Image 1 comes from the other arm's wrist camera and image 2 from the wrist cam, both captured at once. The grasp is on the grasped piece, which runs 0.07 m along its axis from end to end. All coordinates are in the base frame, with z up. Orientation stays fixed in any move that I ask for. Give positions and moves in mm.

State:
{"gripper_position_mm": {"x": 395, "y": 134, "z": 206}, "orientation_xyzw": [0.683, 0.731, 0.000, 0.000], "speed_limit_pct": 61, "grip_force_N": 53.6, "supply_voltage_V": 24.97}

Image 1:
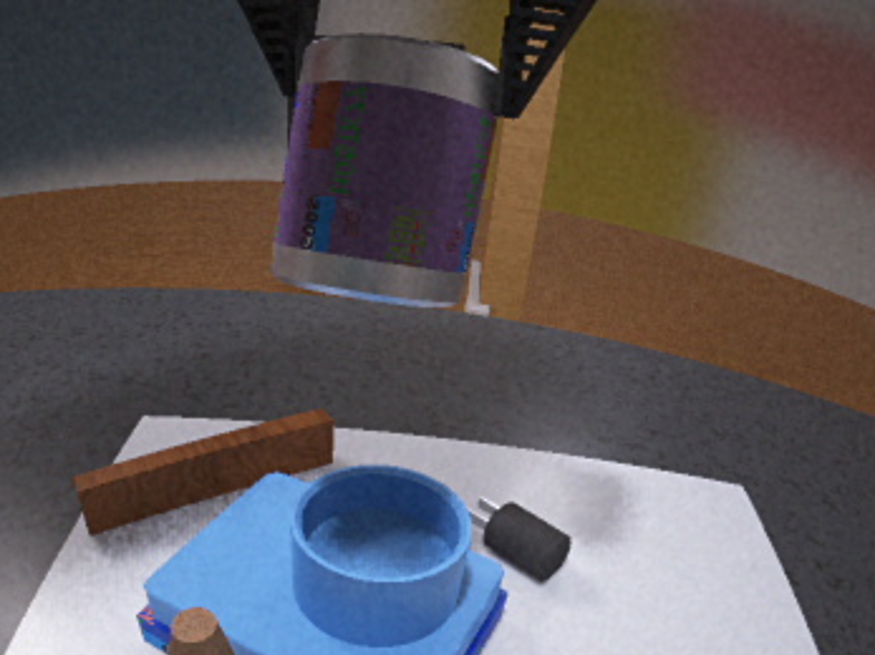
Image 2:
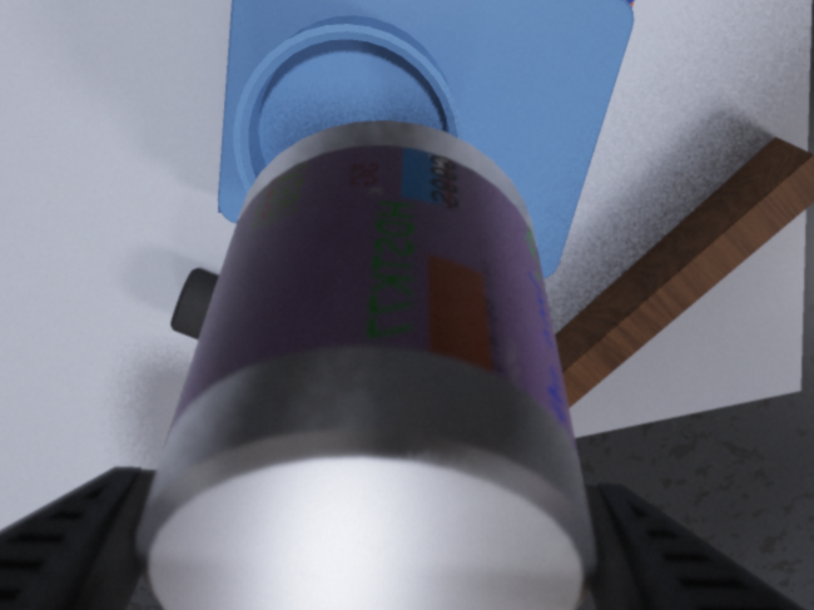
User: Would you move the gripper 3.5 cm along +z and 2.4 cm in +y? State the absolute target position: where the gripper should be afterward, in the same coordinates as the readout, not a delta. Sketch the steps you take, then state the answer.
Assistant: Now at {"x": 395, "y": 134, "z": 206}
Move by {"x": 0, "y": 24, "z": 35}
x: 395 + 0 = 395
y: 134 + 24 = 158
z: 206 + 35 = 241
Answer: {"x": 395, "y": 158, "z": 241}
